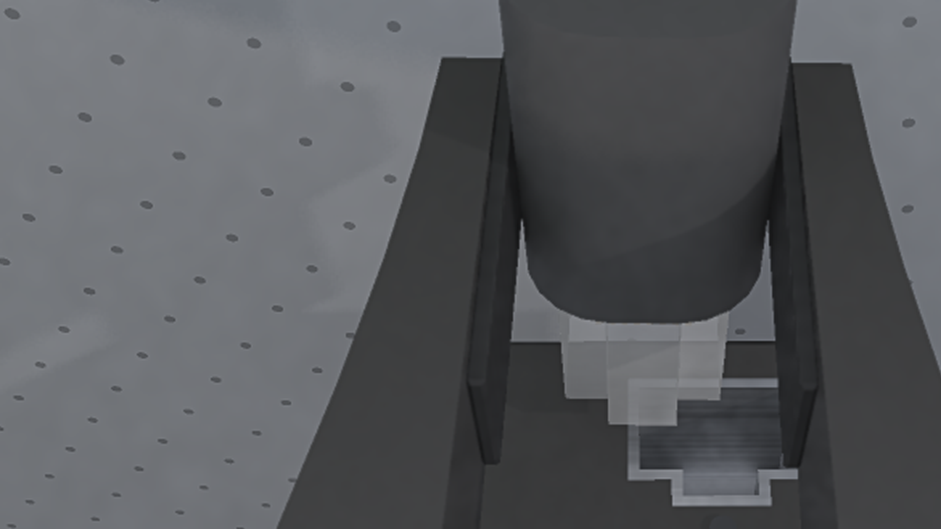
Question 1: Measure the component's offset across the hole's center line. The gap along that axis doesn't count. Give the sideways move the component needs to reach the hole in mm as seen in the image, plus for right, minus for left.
+6 mm
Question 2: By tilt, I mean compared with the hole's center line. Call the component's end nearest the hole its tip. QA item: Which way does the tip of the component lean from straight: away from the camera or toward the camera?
The tip leans 2° away from the camera.
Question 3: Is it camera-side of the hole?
No.
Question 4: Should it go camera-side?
Yes.
